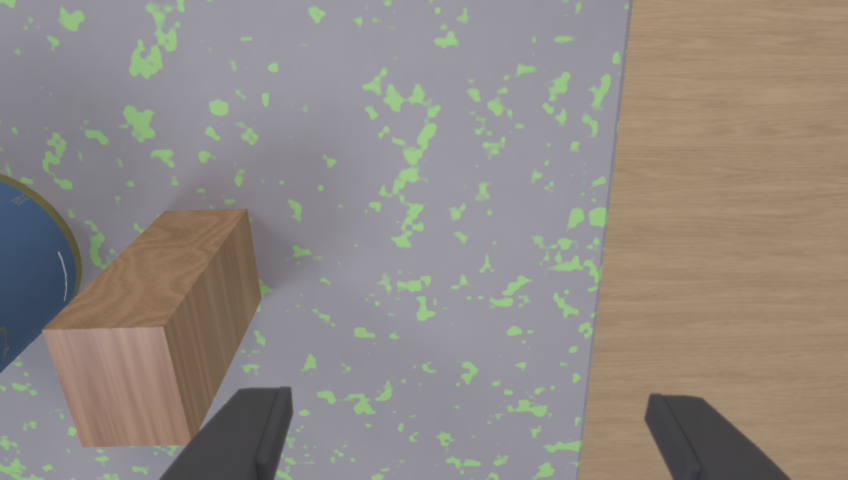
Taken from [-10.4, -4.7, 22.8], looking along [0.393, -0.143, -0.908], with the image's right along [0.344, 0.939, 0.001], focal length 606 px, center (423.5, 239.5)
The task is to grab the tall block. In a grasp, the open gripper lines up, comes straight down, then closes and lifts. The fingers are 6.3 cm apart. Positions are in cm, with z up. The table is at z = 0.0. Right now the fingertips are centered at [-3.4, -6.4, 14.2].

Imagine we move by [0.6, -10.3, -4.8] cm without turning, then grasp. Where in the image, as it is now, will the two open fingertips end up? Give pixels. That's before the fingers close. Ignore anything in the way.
[0, 402] and [227, 406]

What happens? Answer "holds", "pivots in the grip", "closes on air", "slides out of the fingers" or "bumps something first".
closes on air
